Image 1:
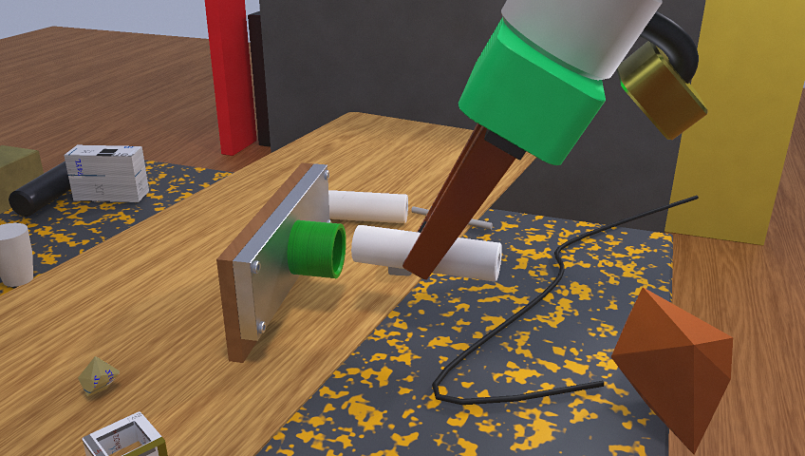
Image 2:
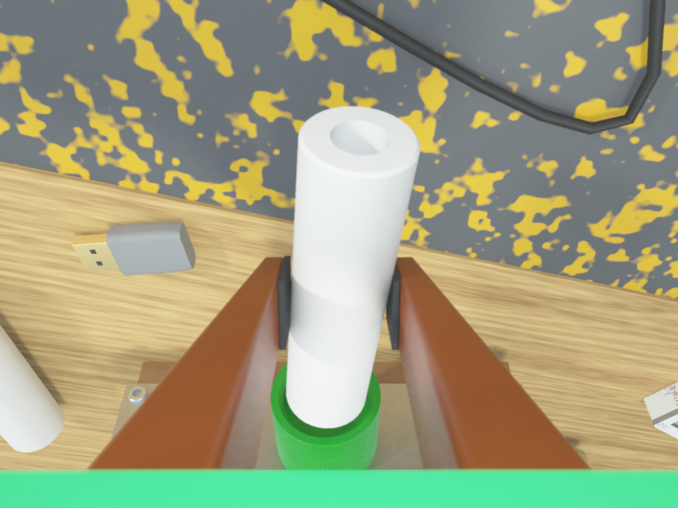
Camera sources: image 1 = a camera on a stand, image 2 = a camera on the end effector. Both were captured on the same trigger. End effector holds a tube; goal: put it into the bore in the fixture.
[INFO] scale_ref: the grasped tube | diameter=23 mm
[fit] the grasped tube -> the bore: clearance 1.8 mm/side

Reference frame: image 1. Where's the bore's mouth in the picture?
[338, 251]

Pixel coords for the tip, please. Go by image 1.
[357, 243]

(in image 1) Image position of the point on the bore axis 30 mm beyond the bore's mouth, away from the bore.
[385, 255]

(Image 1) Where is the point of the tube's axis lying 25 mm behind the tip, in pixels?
[396, 248]

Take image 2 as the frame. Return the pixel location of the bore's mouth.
[325, 394]

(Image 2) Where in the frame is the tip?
[326, 391]

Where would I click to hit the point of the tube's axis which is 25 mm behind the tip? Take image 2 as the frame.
[333, 339]

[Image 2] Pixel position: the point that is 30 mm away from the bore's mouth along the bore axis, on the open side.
[324, 334]

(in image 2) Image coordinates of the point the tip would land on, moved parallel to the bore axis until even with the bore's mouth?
[326, 414]

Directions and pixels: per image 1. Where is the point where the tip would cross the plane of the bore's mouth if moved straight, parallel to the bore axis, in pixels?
[338, 241]

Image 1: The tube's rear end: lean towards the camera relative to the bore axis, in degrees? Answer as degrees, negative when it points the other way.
4

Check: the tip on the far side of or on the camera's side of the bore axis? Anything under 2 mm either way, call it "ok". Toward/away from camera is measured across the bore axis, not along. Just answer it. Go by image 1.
Camera's side

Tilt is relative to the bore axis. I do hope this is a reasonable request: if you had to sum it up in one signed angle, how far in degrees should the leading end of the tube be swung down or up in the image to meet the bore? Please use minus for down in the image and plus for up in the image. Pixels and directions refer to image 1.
-2°

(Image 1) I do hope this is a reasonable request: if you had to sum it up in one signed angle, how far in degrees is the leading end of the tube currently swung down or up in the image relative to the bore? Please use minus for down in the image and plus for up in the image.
+2°
